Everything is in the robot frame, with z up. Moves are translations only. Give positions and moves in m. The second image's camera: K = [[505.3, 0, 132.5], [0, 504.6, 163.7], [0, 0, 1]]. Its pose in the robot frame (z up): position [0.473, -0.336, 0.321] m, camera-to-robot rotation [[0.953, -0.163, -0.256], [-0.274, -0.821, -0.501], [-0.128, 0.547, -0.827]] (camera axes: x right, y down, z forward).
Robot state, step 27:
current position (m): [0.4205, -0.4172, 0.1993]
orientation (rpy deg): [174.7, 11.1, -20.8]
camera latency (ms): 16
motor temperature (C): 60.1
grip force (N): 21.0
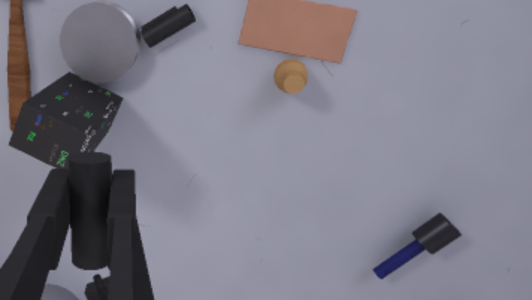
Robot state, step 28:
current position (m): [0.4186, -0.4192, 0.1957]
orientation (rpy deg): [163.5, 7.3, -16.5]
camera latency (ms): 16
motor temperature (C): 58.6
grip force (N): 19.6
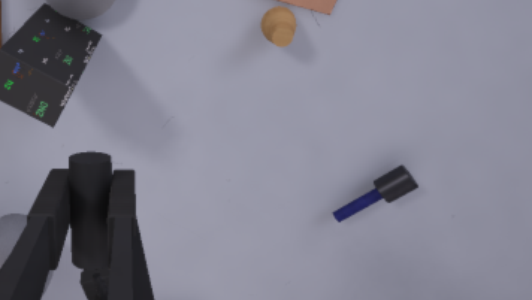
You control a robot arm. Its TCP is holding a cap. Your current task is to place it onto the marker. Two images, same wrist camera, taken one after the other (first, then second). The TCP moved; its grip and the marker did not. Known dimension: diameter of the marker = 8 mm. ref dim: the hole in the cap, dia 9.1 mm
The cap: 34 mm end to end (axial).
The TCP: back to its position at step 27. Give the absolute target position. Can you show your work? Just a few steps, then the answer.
Now at [0.4186, -0.4192, 0.1957]
Move by [0.0019, 0.0020, 0.0036]
x: 0.4186 + 0.0019 = 0.4205
y: -0.4192 + 0.0020 = -0.4172
z: 0.1957 + 0.0036 = 0.1993
=> [0.4205, -0.4172, 0.1993]

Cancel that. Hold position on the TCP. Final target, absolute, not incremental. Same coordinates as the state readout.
[0.4186, -0.4192, 0.1957]
